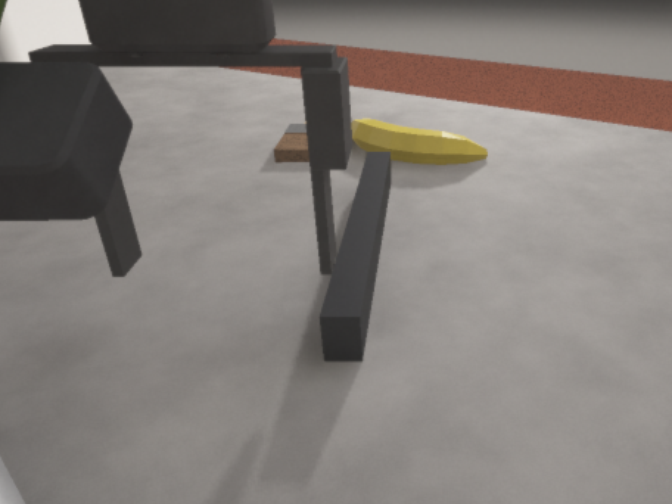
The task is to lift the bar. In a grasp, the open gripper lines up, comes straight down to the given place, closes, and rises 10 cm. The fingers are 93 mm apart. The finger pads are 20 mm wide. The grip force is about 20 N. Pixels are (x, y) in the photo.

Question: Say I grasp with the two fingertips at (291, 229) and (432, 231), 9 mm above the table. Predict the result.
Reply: It's held firmly, and lifts cleanly.
